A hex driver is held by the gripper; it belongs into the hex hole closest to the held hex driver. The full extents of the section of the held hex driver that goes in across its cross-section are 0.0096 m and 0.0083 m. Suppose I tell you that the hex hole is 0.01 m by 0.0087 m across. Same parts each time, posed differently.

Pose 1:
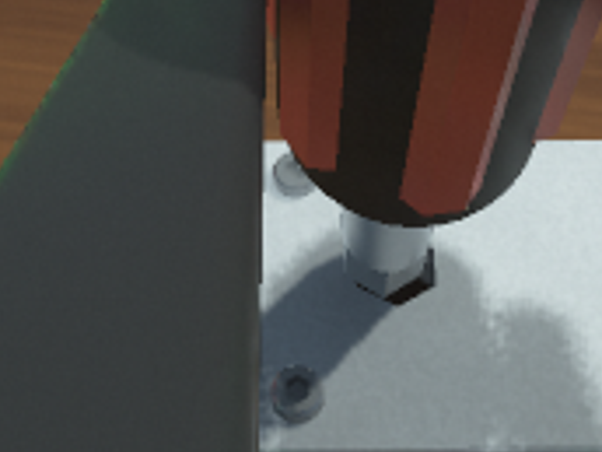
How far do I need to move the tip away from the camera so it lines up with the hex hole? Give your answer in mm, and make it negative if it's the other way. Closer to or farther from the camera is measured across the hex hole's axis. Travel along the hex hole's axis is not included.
0.9

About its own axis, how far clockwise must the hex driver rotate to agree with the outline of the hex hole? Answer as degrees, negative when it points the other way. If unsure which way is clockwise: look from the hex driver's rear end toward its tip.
0

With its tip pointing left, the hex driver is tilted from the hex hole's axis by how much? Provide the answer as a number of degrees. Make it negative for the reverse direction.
2

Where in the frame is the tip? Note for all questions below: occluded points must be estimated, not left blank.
x=381, y=252

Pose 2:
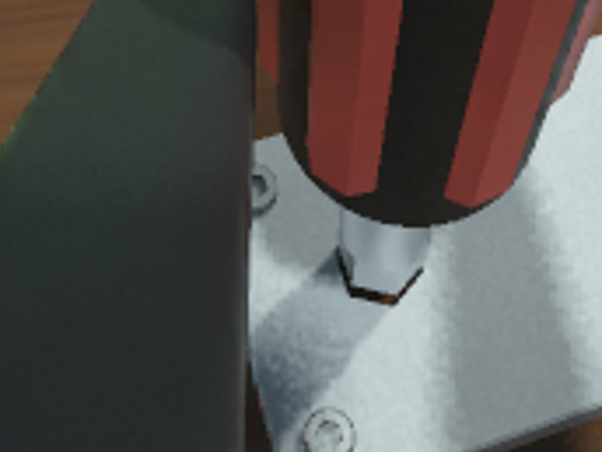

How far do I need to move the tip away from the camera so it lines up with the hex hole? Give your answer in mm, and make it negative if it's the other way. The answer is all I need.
0.1

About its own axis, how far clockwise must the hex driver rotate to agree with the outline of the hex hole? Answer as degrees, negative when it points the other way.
0

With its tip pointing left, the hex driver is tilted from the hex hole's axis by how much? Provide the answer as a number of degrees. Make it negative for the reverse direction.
0

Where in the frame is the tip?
x=380, y=252
